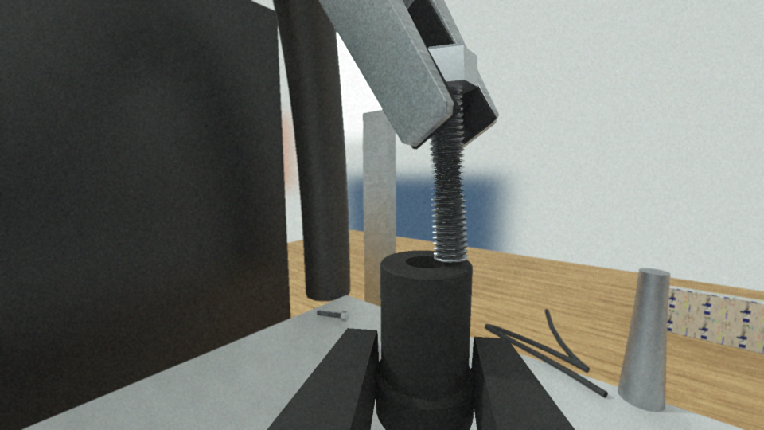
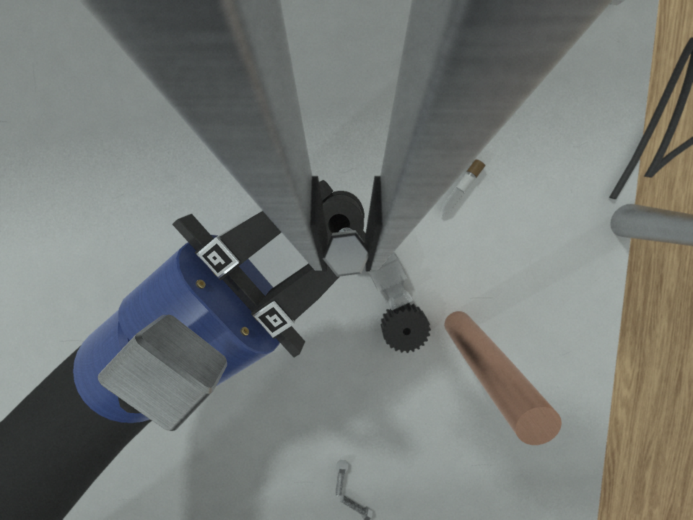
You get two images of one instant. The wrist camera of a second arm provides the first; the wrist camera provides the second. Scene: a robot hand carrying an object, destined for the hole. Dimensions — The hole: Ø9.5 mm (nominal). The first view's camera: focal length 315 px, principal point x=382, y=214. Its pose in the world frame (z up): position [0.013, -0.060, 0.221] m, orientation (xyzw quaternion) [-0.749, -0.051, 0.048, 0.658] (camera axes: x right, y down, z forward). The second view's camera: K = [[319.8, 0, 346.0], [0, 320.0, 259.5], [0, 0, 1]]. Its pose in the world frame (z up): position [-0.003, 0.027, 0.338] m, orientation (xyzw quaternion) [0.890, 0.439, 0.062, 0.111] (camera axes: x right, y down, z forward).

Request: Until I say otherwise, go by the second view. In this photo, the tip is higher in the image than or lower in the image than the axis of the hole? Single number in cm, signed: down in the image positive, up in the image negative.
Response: 0.5
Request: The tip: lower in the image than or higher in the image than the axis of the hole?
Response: lower
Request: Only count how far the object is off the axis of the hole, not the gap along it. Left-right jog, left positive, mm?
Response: 3 mm
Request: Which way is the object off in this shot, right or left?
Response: It's off to the right.
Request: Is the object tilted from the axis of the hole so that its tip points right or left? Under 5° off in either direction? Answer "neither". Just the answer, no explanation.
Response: neither
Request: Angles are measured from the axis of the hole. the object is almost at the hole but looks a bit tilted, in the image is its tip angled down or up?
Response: its tip is angled down.
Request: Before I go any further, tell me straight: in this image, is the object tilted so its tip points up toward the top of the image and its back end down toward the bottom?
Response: No
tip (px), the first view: x=450, y=258
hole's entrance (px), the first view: x=425, y=261
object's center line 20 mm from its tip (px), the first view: x=447, y=172
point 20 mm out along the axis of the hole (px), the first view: x=426, y=177
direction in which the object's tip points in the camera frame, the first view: [0.06, 0.99, 0.09]
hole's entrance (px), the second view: x=339, y=224
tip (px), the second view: x=346, y=236
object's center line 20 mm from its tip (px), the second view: x=346, y=243
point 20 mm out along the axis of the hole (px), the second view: x=337, y=233
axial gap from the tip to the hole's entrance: 0.1 cm
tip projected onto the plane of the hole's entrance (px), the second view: x=346, y=236
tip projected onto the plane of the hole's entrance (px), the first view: x=450, y=263
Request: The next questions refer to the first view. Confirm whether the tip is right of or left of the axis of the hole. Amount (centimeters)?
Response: 0.6 cm right
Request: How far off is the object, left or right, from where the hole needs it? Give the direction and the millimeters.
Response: 6 mm right
